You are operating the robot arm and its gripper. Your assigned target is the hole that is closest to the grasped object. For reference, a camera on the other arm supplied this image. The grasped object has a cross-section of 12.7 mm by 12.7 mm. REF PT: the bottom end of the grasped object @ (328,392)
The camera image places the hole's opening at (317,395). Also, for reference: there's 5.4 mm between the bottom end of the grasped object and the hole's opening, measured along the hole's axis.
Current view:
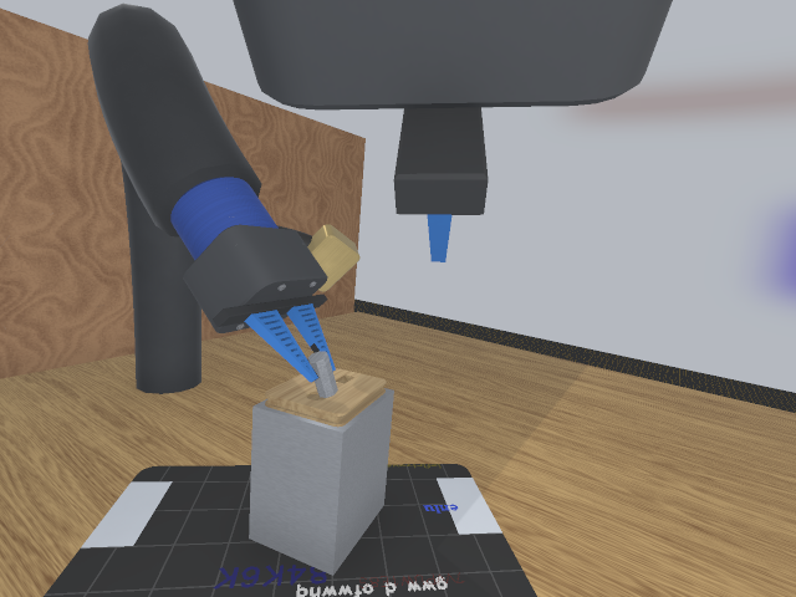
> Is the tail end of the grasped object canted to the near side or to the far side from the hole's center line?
near side
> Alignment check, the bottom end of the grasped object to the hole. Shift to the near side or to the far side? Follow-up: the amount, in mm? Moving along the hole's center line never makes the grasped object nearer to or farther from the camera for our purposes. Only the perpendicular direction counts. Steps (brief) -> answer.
Tip at (328,392), hole at (317,395)
Gap along the axis ≈ 5.4 mm
Pushed straight in, it lands at (327,399)
Its miss has a component of 3.8 px to the near side
Scale that way ≈ 0.6 px/mm
Offset = 3.8 / 0.6 = 6.3 mm
Answer: 6.3 mm to the far side
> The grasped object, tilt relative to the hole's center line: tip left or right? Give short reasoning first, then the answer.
Tip at (328,392)
20 mm back along its center line: (320,367)
If it were straight, that would be at (329,363)
The difference has a component of 8.9 px left
At about 1.54 px/mm, that's 8.9 / 1.54 = 5.8 mm
Its tail end leans asin(5.8 / 20) = 17° that way, so its tip points right
Answer: right
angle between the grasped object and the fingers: 40°
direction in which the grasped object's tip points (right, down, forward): [0.17, 0.90, 0.40]
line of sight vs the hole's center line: 67°
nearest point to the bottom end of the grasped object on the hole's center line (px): (317,388)
